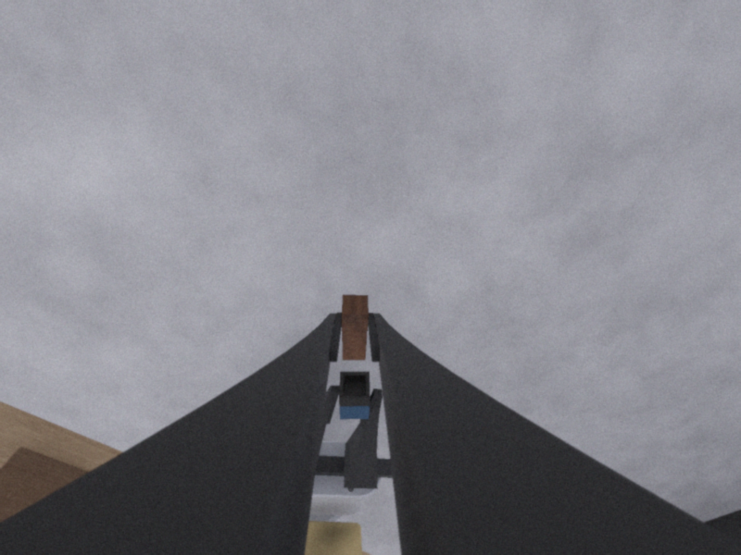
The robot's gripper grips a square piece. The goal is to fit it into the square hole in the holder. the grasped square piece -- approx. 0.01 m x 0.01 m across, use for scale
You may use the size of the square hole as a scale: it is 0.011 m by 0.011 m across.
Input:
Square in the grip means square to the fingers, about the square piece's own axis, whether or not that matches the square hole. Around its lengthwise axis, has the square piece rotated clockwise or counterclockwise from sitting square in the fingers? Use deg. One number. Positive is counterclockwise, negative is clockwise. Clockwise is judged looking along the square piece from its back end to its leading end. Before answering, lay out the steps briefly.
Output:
Across its leading end, its midline runs from (342, 350) to (365, 350)
Square in the fingers, that would run from (342, 350) to (365, 350)
So it's rolled about 0°
So: 0

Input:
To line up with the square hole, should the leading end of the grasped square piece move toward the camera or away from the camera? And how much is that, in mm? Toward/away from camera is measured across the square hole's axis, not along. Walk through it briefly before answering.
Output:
Leading end at (354, 350), square hole at (354, 384)
Gap along the axis ≈ 28.8 mm
Pushed straight in, it lands at (353, 383)
Its miss has a component of 0.2 px away from the camera
Scale that way ≈ 1.82 px/mm
Offset = 0.2 / 1.82 = 0.1 mm
So: Toward, 0.1 mm
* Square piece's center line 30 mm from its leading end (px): (355, 304)
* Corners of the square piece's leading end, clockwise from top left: (343, 341), (365, 341), (365, 360), (342, 360)
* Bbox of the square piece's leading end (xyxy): [342, 341, 365, 360]
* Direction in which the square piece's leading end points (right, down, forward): [-0.05, 0.73, 0.68]
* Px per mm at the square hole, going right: 2.0
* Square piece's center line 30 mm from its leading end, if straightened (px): (354, 304)
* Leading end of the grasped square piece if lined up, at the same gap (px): (355, 350)
